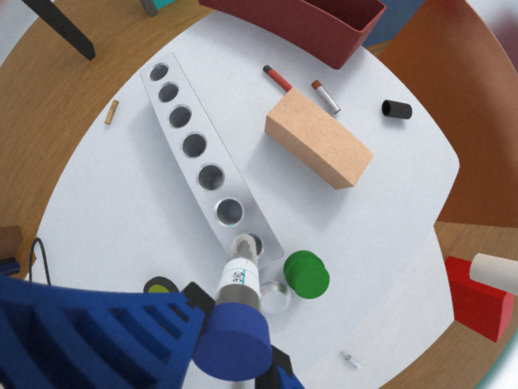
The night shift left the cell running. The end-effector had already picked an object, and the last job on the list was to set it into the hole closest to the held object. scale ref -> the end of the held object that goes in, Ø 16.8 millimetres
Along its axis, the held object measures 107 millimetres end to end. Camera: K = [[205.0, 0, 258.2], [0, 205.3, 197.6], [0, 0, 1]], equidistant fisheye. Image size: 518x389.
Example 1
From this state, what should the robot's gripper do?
Swing the object's back end 4 degrees up in the image, pivoting on its tip. Move the object 3 mm right and 4 mm down in the image. Then slide it straight in.
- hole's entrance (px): [249, 246]
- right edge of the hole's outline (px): [262, 246]
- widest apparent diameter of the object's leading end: 21 px
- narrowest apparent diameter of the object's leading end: 20 px
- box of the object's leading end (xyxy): [234, 234, 254, 254]
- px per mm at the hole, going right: 1.3
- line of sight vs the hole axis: 12 degrees
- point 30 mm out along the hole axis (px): [247, 256]
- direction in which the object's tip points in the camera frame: [-0.03, -0.05, 1.00]
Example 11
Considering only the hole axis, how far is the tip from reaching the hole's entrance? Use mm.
Can't tell exactly from nearly end-on: about 3 to 20 mm. A look from the side would help.
